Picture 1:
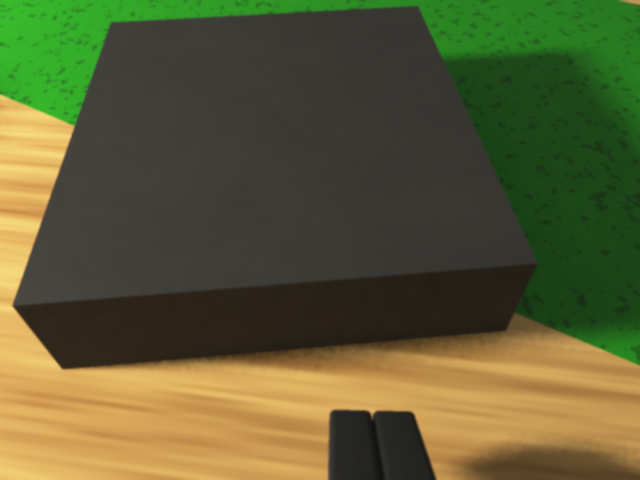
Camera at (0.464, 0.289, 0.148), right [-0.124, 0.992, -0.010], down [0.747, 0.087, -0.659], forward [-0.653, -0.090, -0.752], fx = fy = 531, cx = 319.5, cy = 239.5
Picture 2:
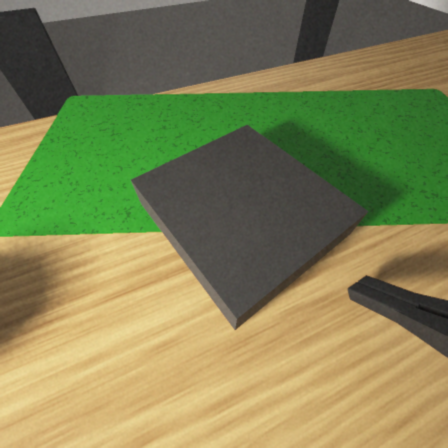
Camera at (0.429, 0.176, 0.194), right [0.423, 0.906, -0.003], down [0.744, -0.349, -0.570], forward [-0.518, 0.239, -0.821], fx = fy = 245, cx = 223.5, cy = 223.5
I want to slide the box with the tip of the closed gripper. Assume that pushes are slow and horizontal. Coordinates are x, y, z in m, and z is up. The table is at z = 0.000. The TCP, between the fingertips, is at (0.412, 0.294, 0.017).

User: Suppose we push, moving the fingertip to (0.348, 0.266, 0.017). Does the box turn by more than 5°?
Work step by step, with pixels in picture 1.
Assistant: The push goes from (371, 431) to (300, 231).
In picture 1, it goes mostly up.
The center of mass is at (275, 151).
The push's line passes through the center of mass.
Pushing up, through the center of mass, slides it with almost no turn.
Answer: No
